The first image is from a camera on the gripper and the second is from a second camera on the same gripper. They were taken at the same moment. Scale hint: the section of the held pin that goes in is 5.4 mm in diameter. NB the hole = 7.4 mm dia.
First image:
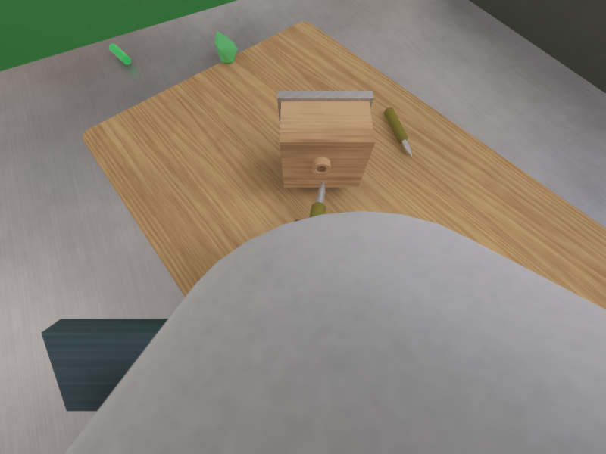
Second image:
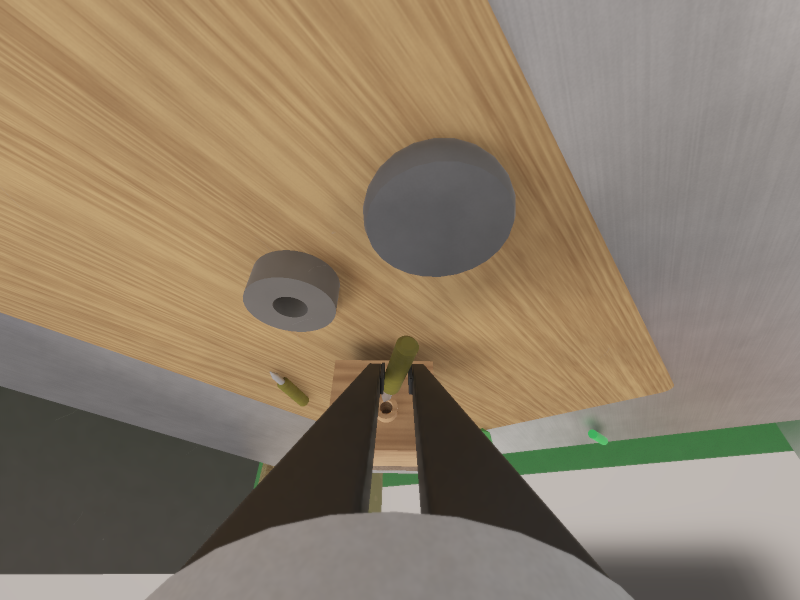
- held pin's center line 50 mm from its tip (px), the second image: (401, 359)
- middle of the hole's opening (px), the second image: (386, 407)
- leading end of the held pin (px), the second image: (383, 401)
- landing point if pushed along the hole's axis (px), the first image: (322, 169)
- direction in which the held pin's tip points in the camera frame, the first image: [0.18, -0.90, 0.39]
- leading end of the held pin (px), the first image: (323, 180)
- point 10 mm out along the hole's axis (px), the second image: (385, 400)
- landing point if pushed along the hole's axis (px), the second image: (384, 407)
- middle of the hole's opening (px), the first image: (321, 169)
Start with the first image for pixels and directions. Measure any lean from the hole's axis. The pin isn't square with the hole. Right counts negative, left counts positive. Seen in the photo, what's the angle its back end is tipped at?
11°
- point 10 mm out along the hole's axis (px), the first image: (321, 181)
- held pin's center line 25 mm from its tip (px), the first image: (318, 211)
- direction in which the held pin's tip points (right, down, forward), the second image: [-0.19, 0.62, 0.77]
